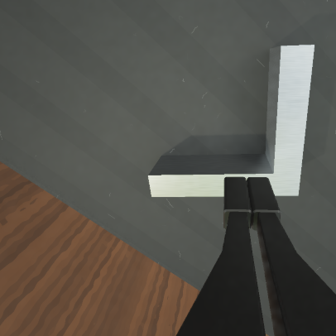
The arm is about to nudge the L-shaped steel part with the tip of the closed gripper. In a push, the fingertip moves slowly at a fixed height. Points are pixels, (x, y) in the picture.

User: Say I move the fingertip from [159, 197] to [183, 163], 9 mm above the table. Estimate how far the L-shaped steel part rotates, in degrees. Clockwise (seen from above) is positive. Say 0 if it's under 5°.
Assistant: 14
